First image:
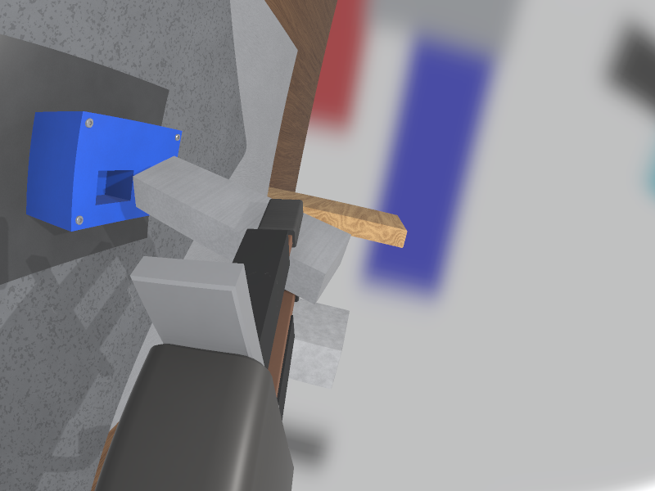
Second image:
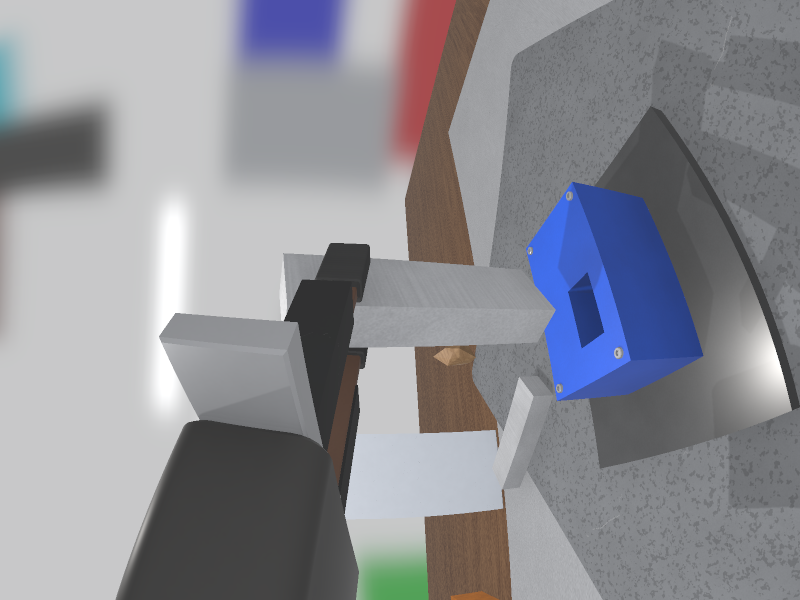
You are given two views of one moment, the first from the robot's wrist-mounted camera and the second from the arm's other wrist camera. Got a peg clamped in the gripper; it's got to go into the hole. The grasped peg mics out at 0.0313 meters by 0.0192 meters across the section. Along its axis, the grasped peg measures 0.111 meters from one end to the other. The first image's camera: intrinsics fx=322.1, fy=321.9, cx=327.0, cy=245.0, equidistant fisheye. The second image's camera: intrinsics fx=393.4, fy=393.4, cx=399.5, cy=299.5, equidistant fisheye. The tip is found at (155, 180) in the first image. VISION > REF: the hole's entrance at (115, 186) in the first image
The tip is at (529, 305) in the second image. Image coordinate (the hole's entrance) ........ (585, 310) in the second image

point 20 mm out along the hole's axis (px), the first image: (139, 191)
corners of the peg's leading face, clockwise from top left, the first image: (132, 176), (174, 155), (174, 184), (136, 206)
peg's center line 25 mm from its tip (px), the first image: (185, 195)
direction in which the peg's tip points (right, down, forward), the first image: [-0.89, -0.42, 0.16]
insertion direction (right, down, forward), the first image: [-0.97, -0.23, 0.09]
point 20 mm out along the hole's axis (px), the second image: (550, 309)
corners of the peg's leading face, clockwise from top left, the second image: (521, 269), (555, 309), (537, 342), (506, 300)
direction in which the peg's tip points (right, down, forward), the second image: [0.93, 0.03, 0.37]
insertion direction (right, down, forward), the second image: [0.99, 0.04, 0.16]
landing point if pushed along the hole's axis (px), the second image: (574, 307)
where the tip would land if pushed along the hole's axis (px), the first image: (122, 174)

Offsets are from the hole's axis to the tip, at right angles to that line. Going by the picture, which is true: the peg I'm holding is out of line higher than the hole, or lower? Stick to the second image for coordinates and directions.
higher

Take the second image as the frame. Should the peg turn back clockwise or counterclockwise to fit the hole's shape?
clockwise

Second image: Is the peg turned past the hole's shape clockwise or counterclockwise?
counterclockwise

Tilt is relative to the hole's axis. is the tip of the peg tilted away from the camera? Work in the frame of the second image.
yes

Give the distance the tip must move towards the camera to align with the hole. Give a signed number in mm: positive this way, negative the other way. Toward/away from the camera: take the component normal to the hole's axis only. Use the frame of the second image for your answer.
9

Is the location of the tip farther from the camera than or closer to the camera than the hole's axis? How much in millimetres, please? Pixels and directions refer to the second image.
9 mm farther

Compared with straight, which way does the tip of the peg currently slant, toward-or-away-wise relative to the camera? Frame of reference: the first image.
Away from the camera

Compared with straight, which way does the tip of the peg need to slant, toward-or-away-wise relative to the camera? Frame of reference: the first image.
Toward the camera

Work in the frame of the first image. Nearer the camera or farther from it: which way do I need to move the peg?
Nearer the camera.

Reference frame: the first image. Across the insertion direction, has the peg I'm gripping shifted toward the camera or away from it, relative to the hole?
It has shifted away from the camera.
